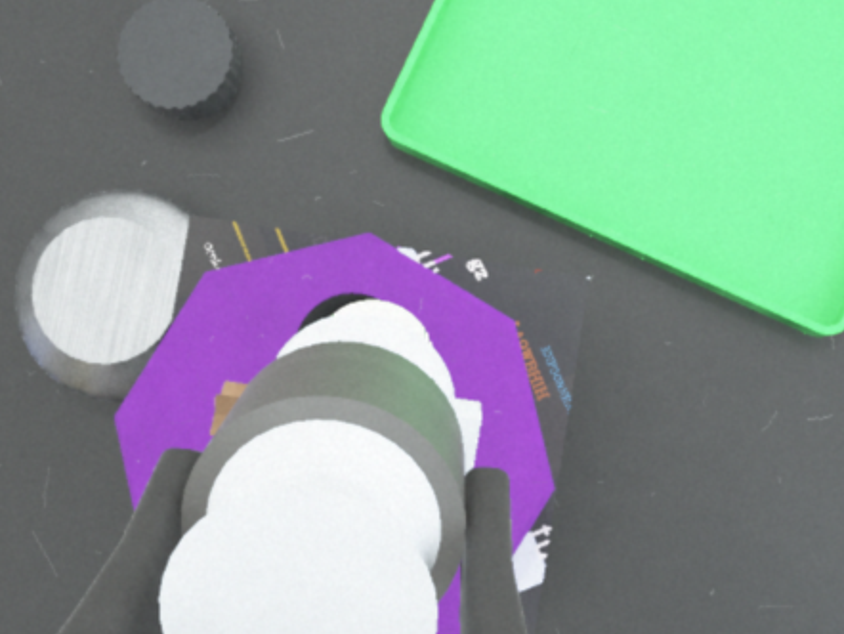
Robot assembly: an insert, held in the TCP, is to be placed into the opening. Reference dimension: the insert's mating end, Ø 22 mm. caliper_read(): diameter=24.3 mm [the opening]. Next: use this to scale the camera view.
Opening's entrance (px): (351, 350)
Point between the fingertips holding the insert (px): (338, 484)
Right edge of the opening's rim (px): (409, 350)
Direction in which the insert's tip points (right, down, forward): [-0.03, -0.29, 0.96]
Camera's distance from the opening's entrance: 20.1 cm
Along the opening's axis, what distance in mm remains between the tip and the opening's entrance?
Hard to tell when looking along the axis: roughly 5 to 26 mm. A side view would help.
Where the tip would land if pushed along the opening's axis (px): (388, 362)
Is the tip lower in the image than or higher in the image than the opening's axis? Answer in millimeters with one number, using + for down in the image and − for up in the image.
2.4
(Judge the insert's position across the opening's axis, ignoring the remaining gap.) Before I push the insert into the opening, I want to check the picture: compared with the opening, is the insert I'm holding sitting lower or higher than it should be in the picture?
lower
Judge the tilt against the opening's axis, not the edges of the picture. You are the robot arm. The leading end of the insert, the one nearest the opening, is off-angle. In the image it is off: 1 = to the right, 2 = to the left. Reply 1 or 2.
2
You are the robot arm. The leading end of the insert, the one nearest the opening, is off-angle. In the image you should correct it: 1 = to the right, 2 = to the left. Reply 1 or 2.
1
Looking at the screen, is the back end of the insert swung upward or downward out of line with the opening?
downward
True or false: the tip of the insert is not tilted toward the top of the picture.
False
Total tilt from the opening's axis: 20°
